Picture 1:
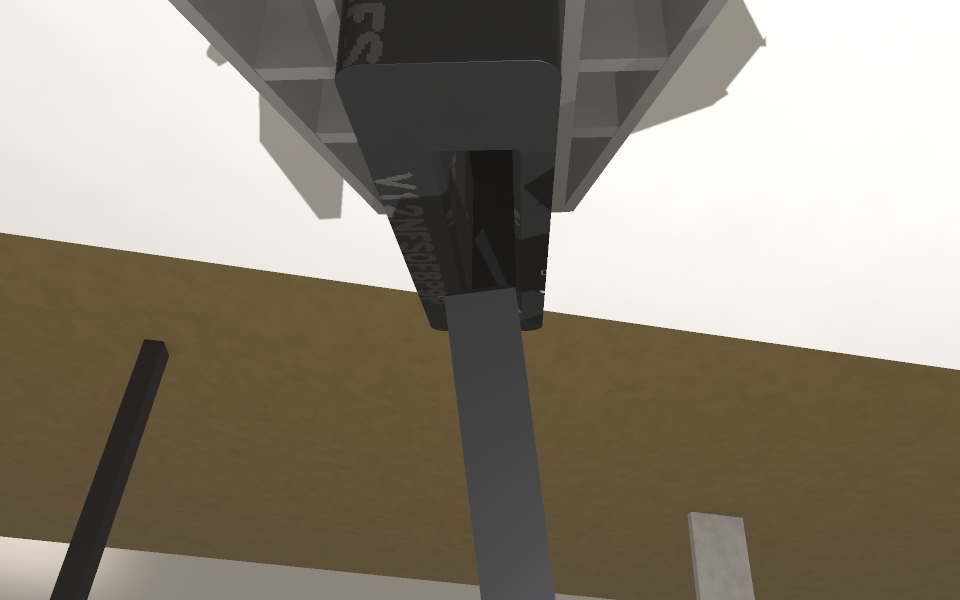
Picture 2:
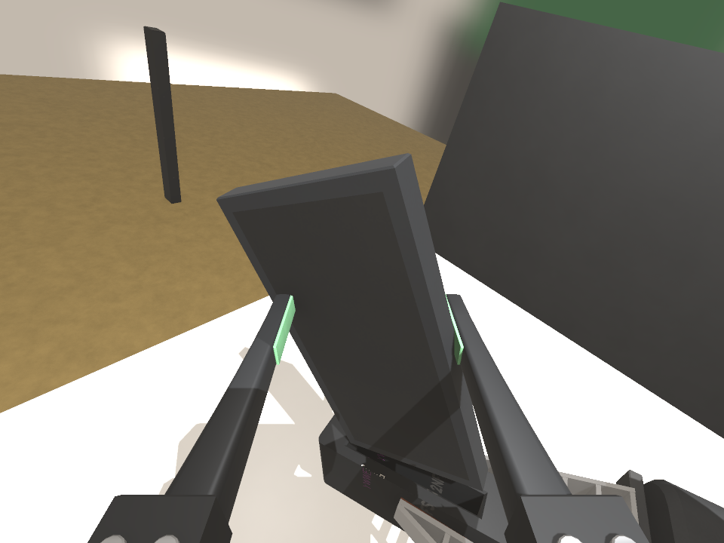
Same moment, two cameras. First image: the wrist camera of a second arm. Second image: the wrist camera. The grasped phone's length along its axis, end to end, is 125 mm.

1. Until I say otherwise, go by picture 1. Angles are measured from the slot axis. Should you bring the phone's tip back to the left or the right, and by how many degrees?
The right, 8°
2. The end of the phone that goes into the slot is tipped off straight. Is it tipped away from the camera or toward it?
toward
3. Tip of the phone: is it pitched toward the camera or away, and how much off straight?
Toward, 16°
